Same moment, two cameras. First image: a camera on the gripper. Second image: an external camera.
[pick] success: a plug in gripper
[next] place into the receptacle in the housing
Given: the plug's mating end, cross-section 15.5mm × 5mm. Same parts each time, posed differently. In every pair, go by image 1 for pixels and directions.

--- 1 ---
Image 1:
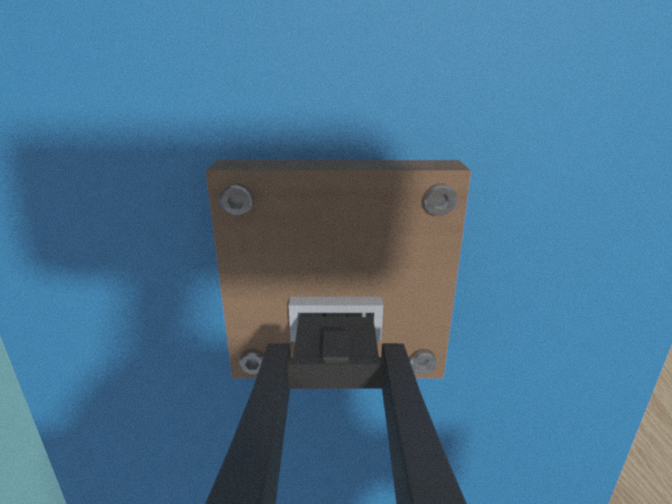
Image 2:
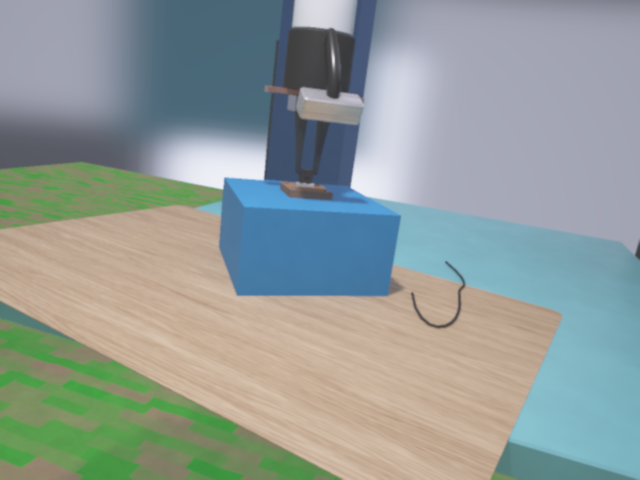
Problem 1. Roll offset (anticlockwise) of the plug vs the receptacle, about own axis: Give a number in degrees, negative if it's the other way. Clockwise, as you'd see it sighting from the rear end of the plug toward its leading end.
0
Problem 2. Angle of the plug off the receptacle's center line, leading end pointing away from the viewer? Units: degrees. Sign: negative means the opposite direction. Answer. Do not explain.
0
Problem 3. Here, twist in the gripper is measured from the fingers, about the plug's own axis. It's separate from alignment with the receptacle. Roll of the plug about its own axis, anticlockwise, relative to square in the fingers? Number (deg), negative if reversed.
0
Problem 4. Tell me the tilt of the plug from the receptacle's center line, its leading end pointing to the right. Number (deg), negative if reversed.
0
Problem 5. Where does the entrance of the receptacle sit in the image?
[336, 323]
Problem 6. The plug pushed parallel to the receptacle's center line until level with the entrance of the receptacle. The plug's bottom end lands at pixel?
[336, 323]
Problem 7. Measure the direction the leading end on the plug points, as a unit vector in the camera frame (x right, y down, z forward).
[0.00, -0.42, 0.91]

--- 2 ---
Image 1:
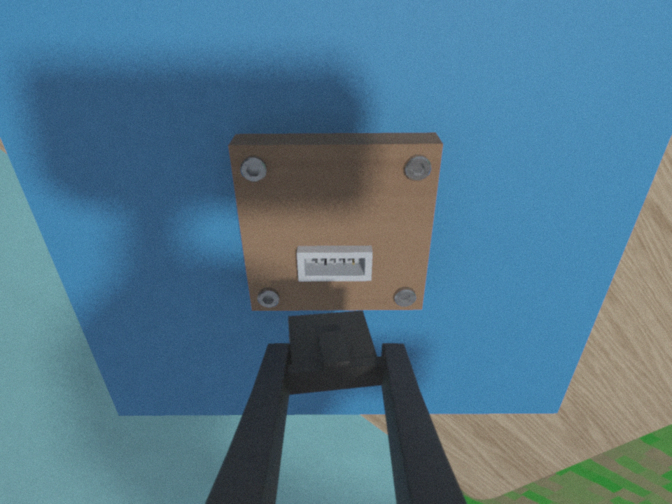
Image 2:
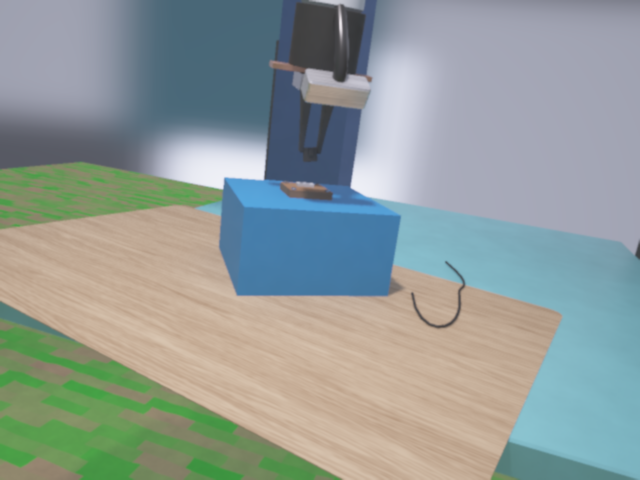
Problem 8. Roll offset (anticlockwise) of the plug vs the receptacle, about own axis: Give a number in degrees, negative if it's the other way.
-2
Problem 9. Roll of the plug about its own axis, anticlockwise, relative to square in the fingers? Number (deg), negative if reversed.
-1
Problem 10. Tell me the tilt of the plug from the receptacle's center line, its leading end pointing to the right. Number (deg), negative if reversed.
-8
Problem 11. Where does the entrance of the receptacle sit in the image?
[334, 267]
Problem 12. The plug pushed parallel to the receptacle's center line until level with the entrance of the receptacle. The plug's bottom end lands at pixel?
[327, 253]
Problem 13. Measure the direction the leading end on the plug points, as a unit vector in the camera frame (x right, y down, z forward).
[-0.15, -0.53, 0.84]
